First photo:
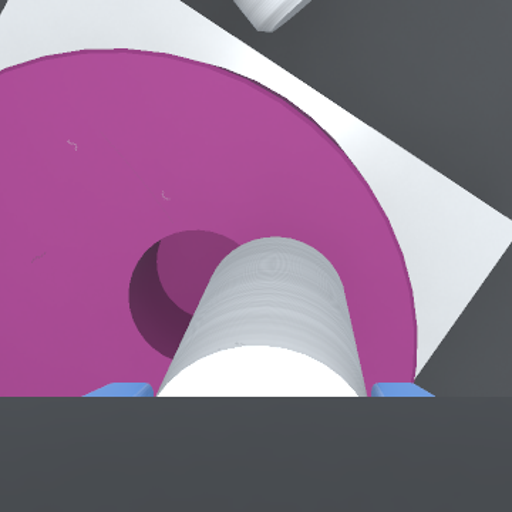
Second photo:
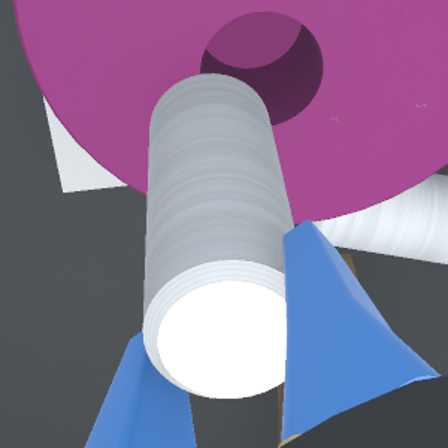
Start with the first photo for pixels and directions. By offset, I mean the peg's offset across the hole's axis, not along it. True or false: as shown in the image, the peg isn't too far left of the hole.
True
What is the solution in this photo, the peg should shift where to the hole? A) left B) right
A
